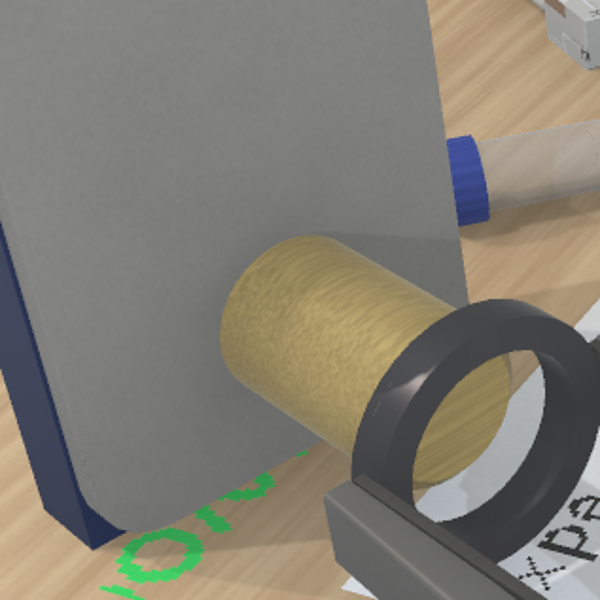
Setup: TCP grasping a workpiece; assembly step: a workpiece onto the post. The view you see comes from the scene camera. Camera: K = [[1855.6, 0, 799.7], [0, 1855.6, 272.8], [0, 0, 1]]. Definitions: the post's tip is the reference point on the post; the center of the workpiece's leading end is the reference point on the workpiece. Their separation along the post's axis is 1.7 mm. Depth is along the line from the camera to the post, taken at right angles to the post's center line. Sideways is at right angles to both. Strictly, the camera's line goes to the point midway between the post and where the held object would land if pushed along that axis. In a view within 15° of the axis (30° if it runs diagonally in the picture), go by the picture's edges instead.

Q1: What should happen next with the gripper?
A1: Move the workpiece 2 mm toward the camera. Then slide it straight on.
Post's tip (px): (451, 412)
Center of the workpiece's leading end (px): (466, 427)
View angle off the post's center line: 48 degrees
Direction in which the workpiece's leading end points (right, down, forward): [-0.74, -0.35, 0.58]
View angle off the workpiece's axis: 48 degrees
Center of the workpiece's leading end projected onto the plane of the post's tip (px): (457, 422)
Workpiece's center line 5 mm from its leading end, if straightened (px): (491, 443)
